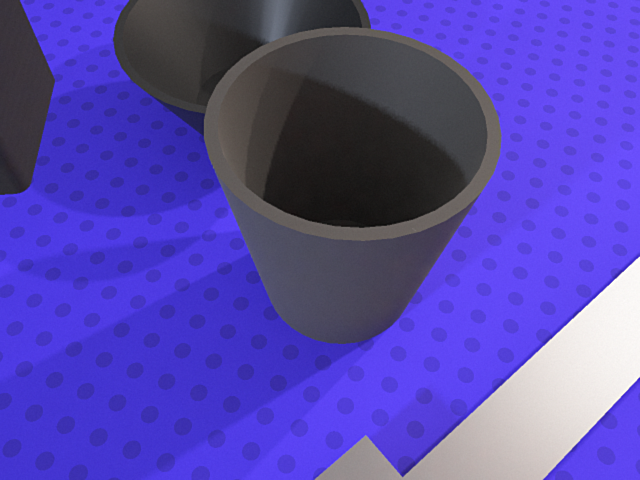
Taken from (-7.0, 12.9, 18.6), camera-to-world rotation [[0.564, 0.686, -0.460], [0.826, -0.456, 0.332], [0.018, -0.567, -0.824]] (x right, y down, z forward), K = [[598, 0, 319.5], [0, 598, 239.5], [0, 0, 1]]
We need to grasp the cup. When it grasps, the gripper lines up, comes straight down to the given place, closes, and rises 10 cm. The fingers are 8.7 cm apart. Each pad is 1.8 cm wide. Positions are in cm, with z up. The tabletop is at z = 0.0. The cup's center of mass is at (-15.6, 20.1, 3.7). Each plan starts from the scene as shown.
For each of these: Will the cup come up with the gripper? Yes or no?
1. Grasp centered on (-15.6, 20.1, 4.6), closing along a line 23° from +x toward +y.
Yes
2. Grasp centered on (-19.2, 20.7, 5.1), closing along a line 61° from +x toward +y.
No
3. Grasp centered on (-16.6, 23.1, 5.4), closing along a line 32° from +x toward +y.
No
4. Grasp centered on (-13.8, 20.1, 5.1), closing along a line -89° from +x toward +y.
Yes
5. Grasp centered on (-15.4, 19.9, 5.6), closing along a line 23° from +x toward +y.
Yes
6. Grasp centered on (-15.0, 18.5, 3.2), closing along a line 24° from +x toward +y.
Yes
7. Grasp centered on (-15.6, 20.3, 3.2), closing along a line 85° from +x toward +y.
Yes
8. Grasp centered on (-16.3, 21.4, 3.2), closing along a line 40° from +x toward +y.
Yes
